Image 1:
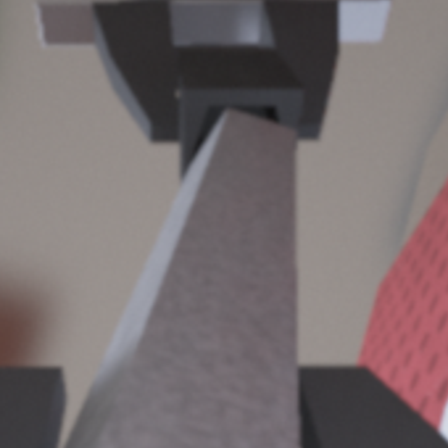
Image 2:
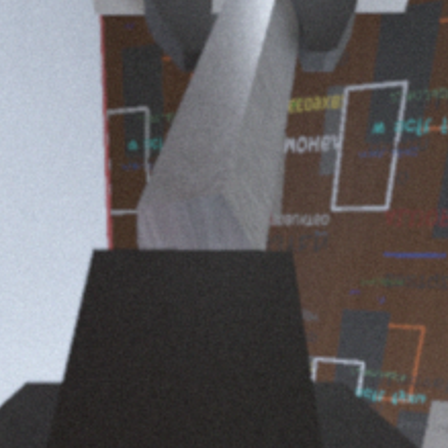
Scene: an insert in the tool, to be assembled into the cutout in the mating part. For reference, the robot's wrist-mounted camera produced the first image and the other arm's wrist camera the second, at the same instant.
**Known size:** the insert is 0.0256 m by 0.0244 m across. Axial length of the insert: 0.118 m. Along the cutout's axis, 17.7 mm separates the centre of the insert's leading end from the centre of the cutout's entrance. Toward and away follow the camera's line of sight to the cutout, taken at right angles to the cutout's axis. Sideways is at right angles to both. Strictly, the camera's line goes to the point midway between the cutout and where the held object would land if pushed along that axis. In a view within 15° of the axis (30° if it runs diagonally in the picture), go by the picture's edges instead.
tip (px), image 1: (246, 168)
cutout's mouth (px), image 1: (239, 154)
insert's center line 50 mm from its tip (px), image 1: (228, 253)
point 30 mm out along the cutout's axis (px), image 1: (251, 196)
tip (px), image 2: (193, 253)
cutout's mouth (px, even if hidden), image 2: (190, 325)
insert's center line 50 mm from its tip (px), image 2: (229, 127)
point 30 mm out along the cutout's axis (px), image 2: (194, 226)
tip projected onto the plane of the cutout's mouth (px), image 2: (191, 315)
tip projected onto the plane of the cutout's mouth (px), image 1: (239, 145)
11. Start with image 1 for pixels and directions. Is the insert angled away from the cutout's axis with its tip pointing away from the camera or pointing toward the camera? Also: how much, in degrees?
away, 5 degrees
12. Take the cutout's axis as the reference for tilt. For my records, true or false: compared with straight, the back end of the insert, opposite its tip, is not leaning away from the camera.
True
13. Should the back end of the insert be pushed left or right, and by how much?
Right, 8°
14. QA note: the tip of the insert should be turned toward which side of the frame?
Left
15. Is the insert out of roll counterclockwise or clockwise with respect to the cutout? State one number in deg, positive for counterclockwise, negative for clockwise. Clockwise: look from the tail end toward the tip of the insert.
-15
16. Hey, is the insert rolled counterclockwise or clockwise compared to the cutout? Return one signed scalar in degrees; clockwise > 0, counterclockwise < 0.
15
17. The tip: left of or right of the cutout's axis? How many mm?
right, 1 mm
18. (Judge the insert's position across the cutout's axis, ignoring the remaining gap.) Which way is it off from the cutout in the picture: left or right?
Right
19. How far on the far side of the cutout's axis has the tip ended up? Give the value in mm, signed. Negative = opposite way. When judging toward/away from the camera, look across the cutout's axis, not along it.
-2
